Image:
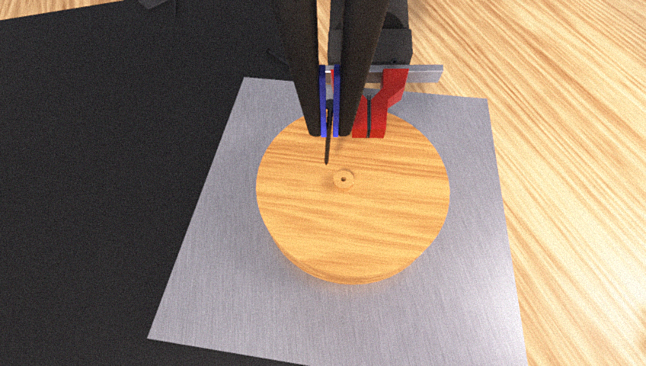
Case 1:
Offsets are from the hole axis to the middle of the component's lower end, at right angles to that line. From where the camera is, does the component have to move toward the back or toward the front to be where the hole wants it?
back
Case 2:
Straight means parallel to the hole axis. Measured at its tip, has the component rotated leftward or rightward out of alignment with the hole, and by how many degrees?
Leftward, 3°
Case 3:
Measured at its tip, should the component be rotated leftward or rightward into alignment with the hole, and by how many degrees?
Rightward, 3°
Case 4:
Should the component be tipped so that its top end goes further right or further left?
left
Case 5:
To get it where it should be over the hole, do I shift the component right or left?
right
